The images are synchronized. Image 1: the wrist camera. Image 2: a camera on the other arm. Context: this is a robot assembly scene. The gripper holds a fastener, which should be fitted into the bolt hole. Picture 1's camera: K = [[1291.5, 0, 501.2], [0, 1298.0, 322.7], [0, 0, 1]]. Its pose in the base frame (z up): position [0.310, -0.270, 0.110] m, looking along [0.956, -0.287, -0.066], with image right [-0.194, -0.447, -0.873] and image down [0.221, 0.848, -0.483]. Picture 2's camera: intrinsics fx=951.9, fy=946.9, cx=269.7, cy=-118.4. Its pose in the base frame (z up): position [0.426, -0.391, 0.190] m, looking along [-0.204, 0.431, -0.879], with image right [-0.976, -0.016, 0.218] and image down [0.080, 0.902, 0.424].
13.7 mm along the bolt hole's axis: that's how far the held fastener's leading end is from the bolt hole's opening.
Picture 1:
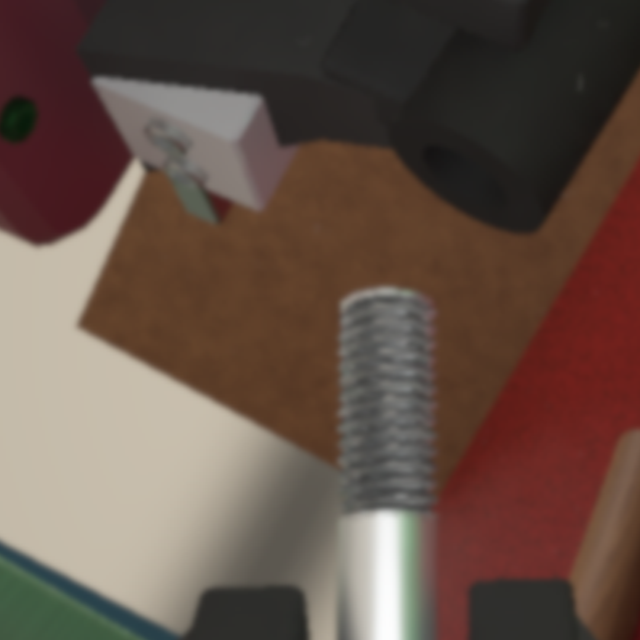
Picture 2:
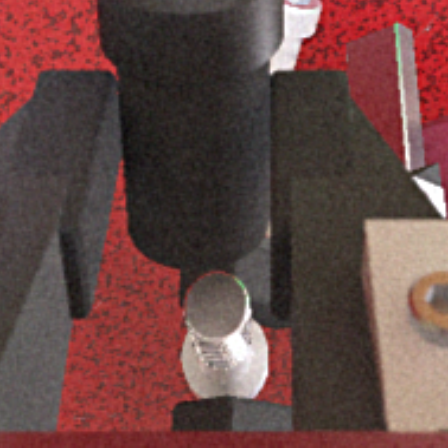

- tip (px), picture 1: (387, 303)
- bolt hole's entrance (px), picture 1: (465, 178)
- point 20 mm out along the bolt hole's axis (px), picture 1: (339, 368)
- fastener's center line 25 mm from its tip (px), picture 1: (387, 614)
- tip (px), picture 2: (216, 305)
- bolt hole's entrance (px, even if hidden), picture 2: (198, 217)
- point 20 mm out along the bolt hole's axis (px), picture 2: (203, 351)
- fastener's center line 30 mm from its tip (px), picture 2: (224, 353)
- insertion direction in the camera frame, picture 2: [0.00, -0.93, -0.37]
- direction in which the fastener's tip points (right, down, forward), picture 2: [0.01, -0.59, -0.81]
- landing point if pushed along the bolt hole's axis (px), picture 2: (214, 212)
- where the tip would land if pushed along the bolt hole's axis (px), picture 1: (473, 174)
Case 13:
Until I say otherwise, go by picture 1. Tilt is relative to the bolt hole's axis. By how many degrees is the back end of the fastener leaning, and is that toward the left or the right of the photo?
31°, toward the right.
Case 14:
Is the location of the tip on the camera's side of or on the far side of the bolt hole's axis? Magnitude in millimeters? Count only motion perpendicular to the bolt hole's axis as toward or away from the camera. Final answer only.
camera's side, 1.8 mm
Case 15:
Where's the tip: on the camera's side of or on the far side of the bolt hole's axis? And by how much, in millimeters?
camera's side, 1.8 mm
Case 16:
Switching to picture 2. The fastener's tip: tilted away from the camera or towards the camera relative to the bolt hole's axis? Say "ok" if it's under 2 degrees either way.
towards
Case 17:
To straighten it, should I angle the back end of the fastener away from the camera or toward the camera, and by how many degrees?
Toward the camera, 32 degrees
